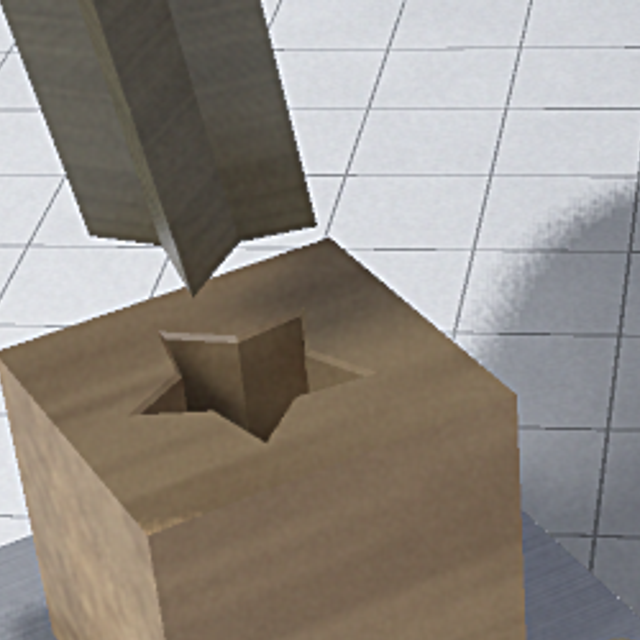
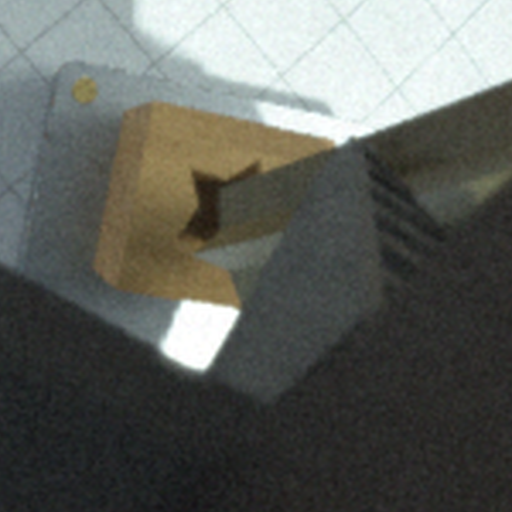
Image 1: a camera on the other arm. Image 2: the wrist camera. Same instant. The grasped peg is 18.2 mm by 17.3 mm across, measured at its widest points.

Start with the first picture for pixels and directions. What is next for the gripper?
Swing the grasped peg's rear end 7° right and 19° away from the camera, pivoting on its leading end. Roll it 18° counterclockwise, as seen from its rear end. Shift the grasped peg 1.3 mm right and 4.2 mm towards the camera. Then slide it straight in.
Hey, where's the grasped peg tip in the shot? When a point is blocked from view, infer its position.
(208,208)
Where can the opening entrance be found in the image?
(246,372)
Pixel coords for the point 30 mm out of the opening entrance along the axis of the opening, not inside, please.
(202,21)
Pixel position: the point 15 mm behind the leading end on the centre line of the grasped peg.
(165,70)
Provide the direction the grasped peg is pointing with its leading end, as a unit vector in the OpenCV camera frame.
[0.16, 0.51, 0.84]
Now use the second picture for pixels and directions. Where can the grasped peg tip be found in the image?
(245,246)
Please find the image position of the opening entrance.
(230,213)
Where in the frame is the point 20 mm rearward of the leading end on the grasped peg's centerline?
(327,226)
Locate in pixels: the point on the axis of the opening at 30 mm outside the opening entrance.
(292,225)
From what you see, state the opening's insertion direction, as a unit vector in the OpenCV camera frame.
[-0.13, 0.03, 0.99]
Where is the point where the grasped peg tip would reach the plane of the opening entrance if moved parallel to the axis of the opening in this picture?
(223,239)
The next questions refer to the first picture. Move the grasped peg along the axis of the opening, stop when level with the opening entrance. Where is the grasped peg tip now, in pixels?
(226,347)
